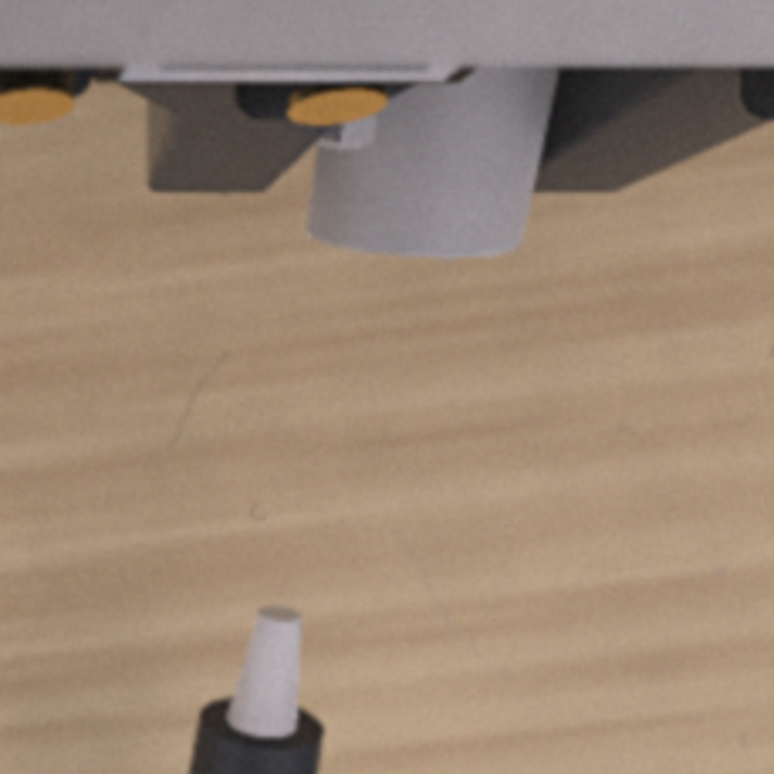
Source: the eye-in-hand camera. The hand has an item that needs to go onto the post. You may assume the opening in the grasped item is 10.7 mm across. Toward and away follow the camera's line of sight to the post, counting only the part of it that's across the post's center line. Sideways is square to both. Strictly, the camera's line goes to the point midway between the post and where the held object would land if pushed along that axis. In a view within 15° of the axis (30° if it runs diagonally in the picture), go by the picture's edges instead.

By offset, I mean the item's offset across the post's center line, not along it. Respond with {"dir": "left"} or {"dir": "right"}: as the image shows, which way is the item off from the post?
{"dir": "right"}
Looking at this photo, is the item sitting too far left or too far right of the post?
It's sitting too far right.
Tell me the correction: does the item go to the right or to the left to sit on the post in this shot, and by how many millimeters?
To the left, 4.0 millimeters
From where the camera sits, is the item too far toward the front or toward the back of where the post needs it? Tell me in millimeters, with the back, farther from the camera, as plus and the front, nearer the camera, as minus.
-5.0 mm
